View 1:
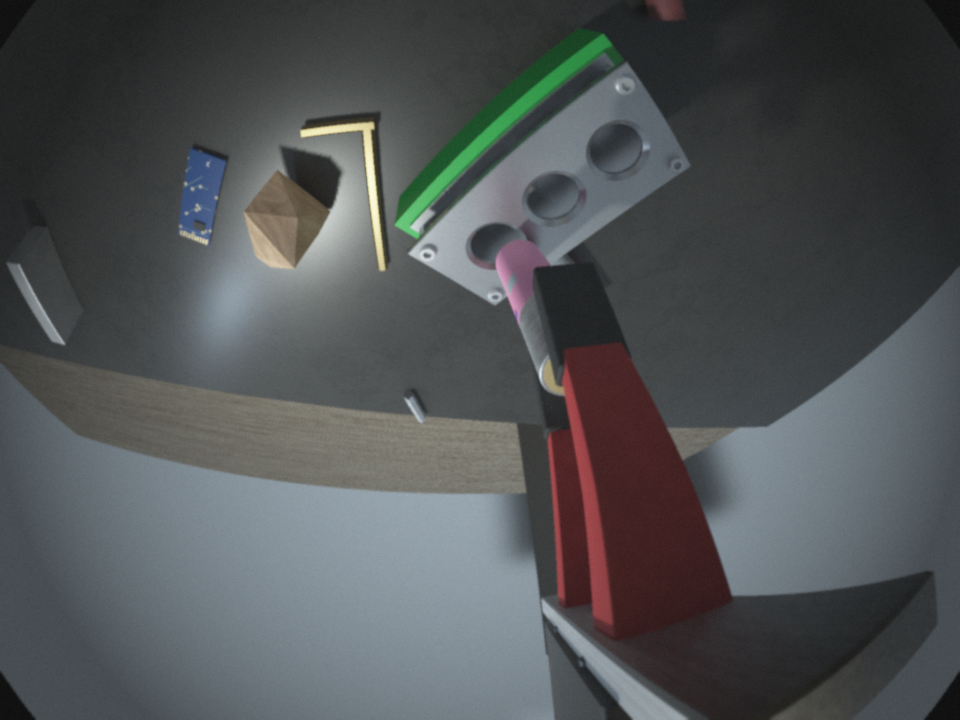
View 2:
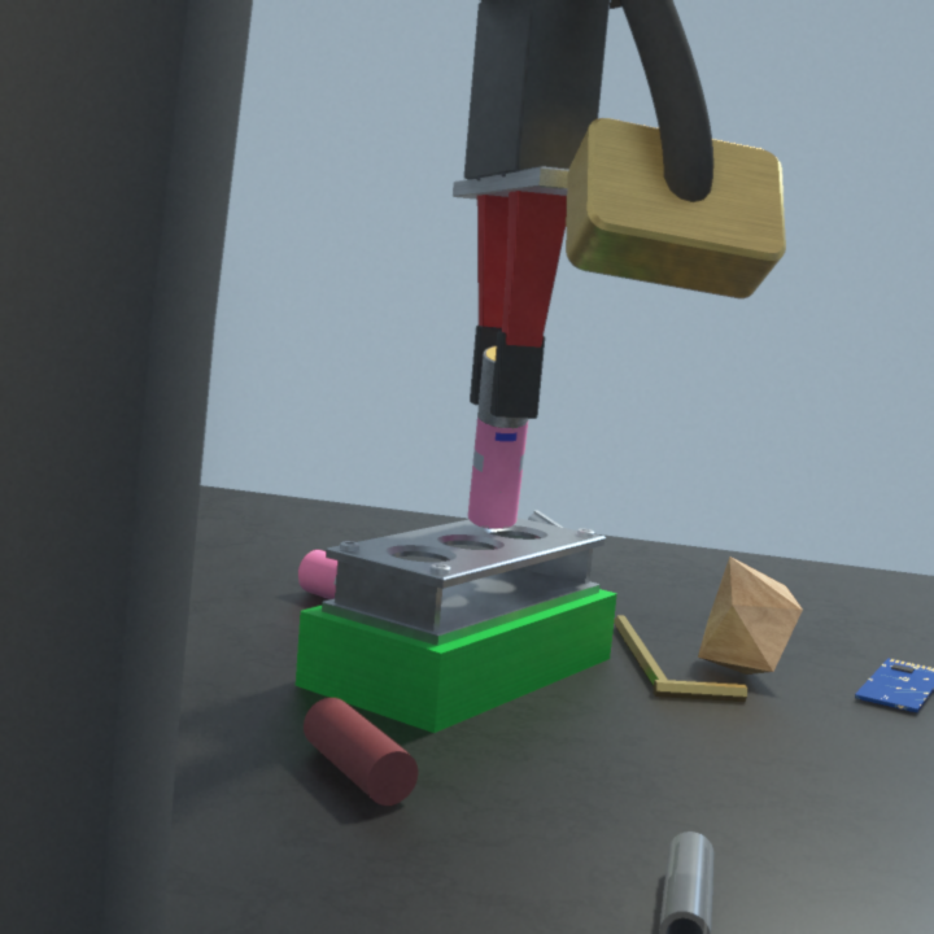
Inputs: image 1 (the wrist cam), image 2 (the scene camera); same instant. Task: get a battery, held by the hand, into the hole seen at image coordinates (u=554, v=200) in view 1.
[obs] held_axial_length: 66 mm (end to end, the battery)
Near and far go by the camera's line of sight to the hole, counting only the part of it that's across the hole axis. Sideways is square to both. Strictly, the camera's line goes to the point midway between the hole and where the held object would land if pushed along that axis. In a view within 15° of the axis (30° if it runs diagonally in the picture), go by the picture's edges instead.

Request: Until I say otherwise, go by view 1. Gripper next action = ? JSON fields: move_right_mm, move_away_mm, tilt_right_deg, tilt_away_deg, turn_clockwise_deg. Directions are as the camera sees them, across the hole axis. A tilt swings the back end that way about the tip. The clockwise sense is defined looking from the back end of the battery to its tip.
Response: {"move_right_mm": 20.1, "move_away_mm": -19.5, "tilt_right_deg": -9, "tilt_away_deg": 15, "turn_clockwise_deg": 0}
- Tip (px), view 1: (518, 261)
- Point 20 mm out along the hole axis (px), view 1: (570, 232)
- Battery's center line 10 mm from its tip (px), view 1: (524, 272)
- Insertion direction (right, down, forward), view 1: [-0.09, -0.83, 0.56]
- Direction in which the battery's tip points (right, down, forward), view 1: [-0.12, -0.62, 0.78]
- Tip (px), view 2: (492, 518)
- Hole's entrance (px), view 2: (470, 542)
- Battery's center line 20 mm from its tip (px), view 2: (497, 470)
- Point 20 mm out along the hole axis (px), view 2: (475, 486)
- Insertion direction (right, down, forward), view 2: [-0.09, 0.98, 0.16]
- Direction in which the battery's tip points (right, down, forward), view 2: [-0.09, 0.89, 0.45]
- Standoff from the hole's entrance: 3.8 mm
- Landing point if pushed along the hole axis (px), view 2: (491, 528)
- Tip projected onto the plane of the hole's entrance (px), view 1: (517, 255)
